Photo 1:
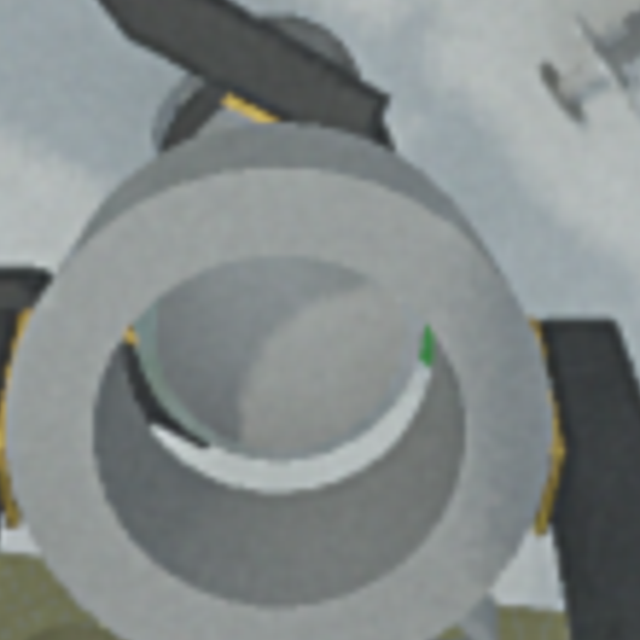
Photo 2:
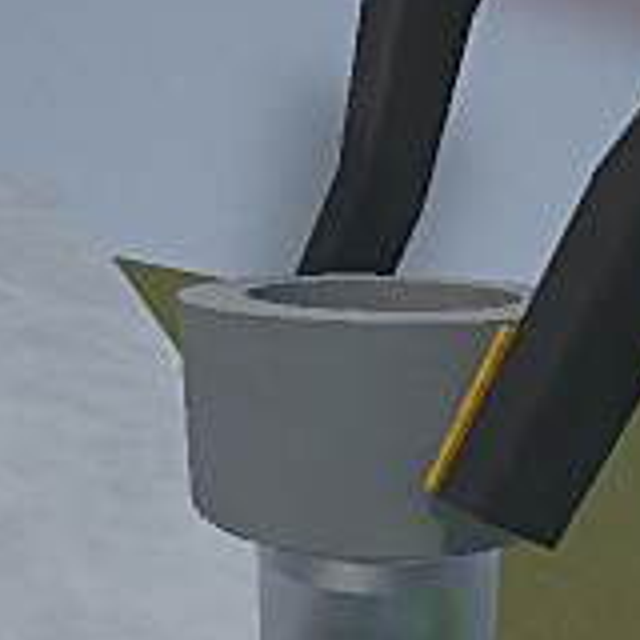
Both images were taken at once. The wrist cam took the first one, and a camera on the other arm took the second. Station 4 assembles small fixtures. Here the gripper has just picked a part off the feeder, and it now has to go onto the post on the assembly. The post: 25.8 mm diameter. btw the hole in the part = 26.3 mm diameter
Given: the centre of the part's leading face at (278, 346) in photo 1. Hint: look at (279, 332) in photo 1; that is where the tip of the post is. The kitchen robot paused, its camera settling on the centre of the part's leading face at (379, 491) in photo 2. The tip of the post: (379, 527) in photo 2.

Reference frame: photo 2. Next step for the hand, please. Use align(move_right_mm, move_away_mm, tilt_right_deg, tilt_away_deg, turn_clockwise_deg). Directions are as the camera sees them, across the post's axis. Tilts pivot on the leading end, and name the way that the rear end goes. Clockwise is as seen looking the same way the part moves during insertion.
align(0.0, 0.1, 0, 0, 0)
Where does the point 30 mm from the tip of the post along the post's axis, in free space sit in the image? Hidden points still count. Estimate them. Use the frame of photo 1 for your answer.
(281, 475)
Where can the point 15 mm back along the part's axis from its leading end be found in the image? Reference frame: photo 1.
(279, 411)
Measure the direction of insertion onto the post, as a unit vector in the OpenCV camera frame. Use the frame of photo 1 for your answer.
[-0.01, -0.20, 0.98]
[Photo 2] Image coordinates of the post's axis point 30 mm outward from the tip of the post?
(385, 221)
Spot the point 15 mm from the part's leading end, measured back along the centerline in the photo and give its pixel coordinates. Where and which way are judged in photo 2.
(382, 343)
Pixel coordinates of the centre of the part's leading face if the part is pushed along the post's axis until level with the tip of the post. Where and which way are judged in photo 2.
(378, 527)
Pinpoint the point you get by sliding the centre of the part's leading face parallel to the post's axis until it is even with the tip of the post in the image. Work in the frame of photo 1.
(278, 331)
